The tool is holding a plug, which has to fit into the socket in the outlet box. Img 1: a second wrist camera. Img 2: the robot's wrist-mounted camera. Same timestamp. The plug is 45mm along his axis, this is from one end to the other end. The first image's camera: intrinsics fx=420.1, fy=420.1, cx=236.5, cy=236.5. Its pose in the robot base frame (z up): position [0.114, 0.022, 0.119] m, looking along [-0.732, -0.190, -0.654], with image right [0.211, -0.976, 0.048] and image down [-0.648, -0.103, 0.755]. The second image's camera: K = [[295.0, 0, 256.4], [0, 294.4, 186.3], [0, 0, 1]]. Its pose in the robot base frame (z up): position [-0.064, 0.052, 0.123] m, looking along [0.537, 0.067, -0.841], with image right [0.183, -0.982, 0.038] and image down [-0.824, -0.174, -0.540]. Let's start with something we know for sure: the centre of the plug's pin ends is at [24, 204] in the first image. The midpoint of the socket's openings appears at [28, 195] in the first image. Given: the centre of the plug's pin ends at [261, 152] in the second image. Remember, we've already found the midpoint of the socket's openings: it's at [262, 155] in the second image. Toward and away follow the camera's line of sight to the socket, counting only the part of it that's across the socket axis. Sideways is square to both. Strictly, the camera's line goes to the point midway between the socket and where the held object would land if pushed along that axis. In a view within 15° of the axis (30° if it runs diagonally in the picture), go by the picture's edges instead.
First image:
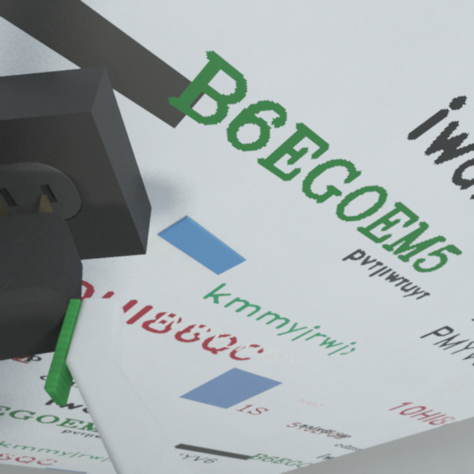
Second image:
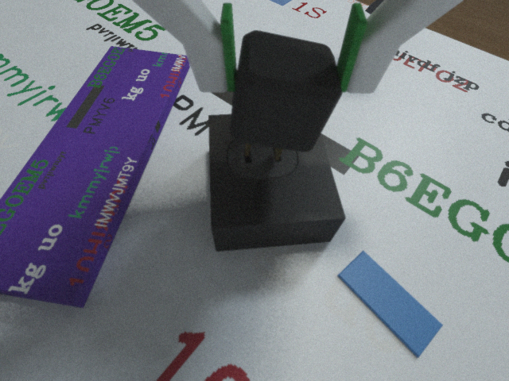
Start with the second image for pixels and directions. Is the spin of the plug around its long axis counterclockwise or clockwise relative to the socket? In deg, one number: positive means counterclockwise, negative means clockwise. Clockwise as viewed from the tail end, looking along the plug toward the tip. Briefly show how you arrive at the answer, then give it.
Across its tip, its midline runs from [245, 150] to [277, 155]
Matched to the socket, that would run from [245, 152] to [277, 153]
So it's rolled about 7° clockwise
=> -7
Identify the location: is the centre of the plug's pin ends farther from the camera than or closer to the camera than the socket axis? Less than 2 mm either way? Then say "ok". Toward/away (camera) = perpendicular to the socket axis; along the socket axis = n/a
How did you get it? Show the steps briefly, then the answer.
The second image: tip at [261, 152], socket at [262, 155]
The first image: tip at [24, 204], socket at [28, 195]
Let g be the gap along the axis, d the offset away from the second image's camera, and s the offset to the right in the second image
s ≈ -0.5 mm
In the second image it looks 1.0 mm out along the axis: 0.63 g + 0.78 d = 1.0
In the first image it looks 2.8 mm out along the axis: 0.74 g - 0.59 d - 0.31 s = 2.8
Solving: g = 2.8 mm, d = -1.0 mm
=> ok
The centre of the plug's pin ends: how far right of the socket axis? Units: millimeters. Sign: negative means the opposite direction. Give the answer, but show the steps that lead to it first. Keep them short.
Tip at [261, 152], socket at [262, 155]
Gap along the axis ≈ 2.8 mm
Pushed straight in, it lands at [261, 156]
Its miss has a component of 1.1 px left
Scale that way ≈ 2.33 px/mm
Offset = 1.1 / 2.33 = 0.5 mm
=> -0.5
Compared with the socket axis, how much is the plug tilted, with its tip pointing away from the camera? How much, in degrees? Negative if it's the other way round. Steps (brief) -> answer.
Tip at [261, 152]
30 mm back along its center line: [280, 96]
If it were straight, that would be at [266, 96]
The difference has a component of 1.6 px farther from the camera
At about 1.99 px/mm, that's 1.6 / 1.99 = 0.8 mm
Its tail end leans asin(0.8 / 30) = 2° that way, so its tip points closer to the camera
=> -2
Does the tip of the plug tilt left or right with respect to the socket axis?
Left
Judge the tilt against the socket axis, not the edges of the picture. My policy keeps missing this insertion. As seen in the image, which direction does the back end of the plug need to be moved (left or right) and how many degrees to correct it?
Left, 9 degrees
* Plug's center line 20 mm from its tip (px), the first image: [15, 254]
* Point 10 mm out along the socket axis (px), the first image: [18, 219]
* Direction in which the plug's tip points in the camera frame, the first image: [-0.21, -0.73, 0.65]
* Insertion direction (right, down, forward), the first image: [-0.05, -0.75, 0.65]
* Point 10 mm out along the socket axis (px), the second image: [263, 139]
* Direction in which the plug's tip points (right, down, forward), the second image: [-0.20, 0.54, 0.82]
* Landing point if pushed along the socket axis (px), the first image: [27, 197]
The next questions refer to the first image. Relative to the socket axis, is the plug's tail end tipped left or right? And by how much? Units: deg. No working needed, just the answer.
7° right
